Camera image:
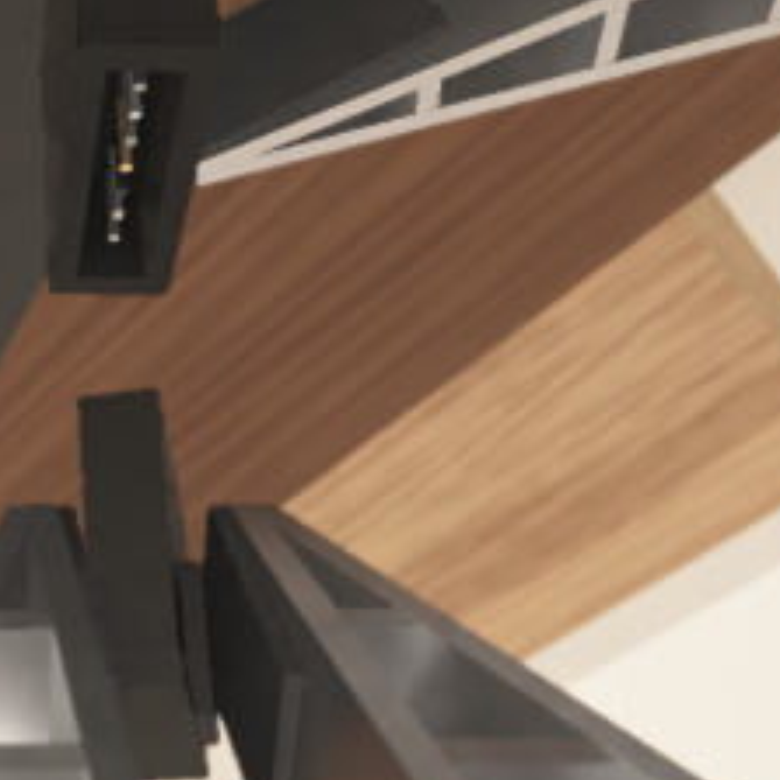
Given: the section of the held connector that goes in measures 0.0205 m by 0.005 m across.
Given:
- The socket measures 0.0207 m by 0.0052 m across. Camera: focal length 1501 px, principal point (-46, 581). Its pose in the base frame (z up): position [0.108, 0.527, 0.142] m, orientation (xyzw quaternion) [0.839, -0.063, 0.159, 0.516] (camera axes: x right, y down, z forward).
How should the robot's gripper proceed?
Swing the held connector's tail end 6 degrees toward the camera, pivoting on its leading end. Twist it 14 degrees clockwise, as seen from its tail end. Shift the held connector 1 mm right and 6 mm toward the camera. Then slide it straight in.

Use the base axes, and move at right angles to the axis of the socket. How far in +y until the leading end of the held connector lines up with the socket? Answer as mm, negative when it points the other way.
6

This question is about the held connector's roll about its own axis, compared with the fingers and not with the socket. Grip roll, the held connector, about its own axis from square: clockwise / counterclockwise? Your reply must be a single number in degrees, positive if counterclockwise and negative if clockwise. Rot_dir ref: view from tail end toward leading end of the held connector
14

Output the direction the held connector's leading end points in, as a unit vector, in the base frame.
[0.31, 0.09, -0.95]

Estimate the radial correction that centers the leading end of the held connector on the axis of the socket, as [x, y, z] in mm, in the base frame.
[-0.4, 5.8, -0.2]

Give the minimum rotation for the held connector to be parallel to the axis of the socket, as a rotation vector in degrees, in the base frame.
[-5, -1, -2]
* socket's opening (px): (127, 183)
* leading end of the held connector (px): (135, 462)
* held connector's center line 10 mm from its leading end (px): (145, 599)
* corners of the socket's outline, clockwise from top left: (106, 70), (188, 71), (145, 278), (76, 277)
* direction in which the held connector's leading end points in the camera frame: [-0.02, -0.93, 0.37]
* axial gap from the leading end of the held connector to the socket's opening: 19 mm
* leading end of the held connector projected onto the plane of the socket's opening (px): (121, 238)
